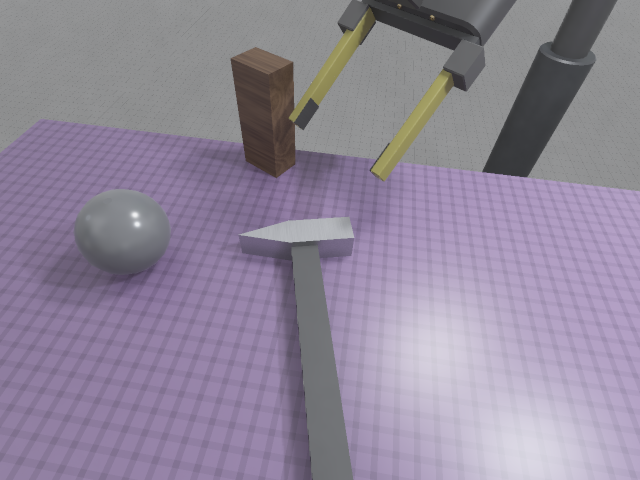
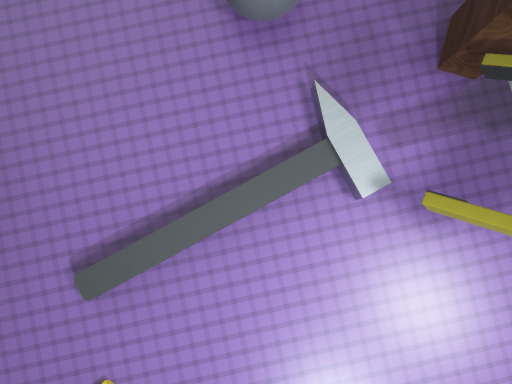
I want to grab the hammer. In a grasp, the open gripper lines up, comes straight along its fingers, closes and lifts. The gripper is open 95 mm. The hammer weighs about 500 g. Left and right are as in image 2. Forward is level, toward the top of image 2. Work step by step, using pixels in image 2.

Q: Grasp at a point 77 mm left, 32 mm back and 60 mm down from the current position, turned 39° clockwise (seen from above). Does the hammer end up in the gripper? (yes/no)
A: Open fingertips: (281, 210) and (384, 159)
Their height above the table: 13 mm
Way in: clear.
The fingers overlap it by 24 mm from their tips.
Width at the pads: 29 mm
Once gripped, the pads press on it head-on.
Weight: about 500 g
Center of mass: (330, 157)
The pads can hold that.
Answer: yes
